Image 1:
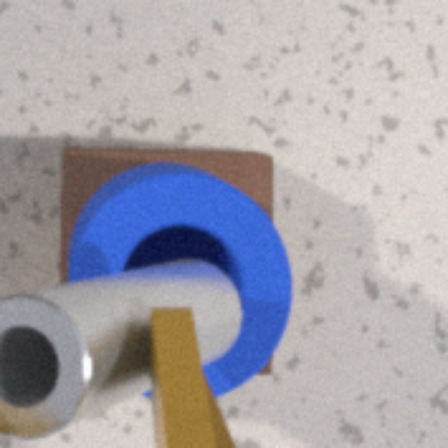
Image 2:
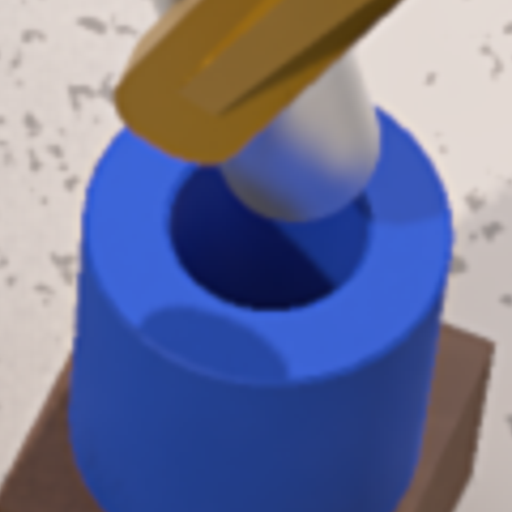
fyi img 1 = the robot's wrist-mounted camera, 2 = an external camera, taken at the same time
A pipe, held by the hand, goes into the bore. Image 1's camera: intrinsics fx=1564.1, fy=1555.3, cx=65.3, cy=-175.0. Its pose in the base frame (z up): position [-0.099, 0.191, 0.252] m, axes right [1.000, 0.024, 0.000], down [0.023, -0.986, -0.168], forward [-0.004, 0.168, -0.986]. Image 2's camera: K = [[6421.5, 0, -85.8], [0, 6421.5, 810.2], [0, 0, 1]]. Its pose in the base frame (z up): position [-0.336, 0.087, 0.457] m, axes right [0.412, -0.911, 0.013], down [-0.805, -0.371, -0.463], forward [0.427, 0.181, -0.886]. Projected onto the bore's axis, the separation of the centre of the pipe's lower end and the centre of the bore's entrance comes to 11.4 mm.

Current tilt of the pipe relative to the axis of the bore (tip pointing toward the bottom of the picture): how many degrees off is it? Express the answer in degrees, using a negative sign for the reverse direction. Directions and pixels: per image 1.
3
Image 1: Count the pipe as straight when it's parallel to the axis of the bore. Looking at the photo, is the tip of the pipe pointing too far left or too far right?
It's pointing too far right.
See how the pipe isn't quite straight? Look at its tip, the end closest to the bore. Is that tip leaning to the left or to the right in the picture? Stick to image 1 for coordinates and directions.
Right
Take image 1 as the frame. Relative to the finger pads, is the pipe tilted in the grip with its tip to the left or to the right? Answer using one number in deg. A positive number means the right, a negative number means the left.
20
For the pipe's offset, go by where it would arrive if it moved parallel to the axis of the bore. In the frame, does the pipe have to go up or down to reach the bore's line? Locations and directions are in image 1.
It has to go up in the frame.
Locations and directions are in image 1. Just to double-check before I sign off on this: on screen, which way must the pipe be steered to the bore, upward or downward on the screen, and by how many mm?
Upward, 1.5 mm
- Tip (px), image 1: [191, 312]
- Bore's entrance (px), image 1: [180, 286]
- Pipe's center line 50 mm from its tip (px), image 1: [41, 360]
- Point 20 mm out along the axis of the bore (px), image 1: [193, 308]
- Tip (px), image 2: [298, 142]
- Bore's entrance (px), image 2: [268, 224]
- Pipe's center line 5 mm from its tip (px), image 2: [291, 123]
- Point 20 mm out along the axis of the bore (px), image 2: [285, 74]
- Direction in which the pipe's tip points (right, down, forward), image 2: [0.16, 0.18, 0.97]
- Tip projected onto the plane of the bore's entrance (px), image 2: [288, 227]
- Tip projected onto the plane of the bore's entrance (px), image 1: [184, 299]
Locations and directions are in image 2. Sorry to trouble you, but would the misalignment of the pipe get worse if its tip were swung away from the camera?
Yes
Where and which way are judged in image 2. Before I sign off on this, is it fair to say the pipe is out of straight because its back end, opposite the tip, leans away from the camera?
No
